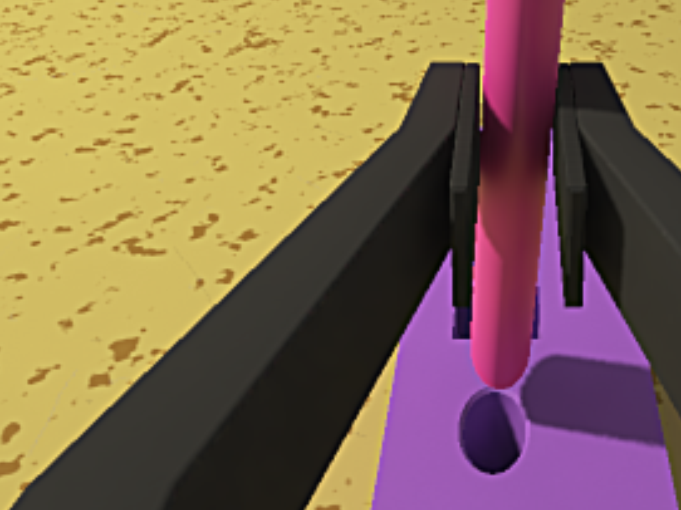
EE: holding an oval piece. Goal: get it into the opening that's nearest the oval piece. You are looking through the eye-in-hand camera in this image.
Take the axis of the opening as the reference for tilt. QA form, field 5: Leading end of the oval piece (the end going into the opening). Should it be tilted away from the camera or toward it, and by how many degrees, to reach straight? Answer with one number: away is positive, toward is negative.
-11°

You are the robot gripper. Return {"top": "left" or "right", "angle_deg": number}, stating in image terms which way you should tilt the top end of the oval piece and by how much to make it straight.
{"top": "left", "angle_deg": 3}

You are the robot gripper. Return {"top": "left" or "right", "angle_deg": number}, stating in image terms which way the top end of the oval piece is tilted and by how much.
{"top": "right", "angle_deg": 3}

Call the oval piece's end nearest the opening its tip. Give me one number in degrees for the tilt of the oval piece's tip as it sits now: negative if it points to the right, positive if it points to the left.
+3°

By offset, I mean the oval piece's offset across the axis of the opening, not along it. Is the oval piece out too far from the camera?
Yes

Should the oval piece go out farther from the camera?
No

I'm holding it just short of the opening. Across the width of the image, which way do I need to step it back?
To the left.
